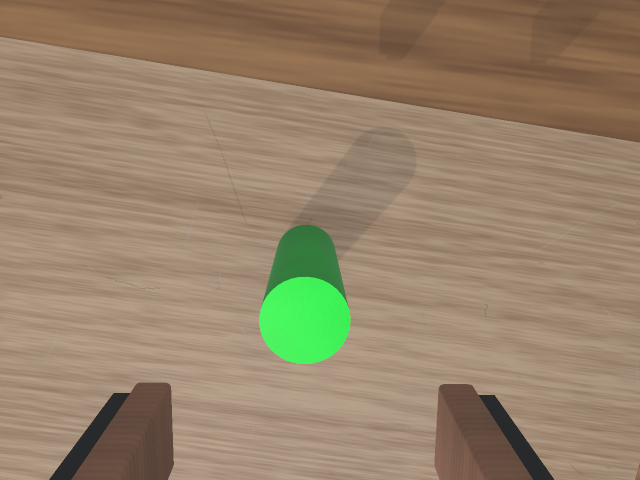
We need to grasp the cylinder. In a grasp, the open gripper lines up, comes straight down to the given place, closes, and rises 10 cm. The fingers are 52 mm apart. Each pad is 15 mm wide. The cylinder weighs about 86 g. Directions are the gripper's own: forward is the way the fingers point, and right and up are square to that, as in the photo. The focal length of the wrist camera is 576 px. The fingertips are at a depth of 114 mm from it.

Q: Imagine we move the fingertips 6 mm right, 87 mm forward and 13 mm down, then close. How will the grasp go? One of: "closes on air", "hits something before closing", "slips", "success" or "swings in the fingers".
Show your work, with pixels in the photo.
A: Open fingertips: (249, 334) and (398, 335)
Their height above the table: 120 mm
Way in: clear.
Between the pads: nothing. They close 5 mm short of it.
Answer: closes on air
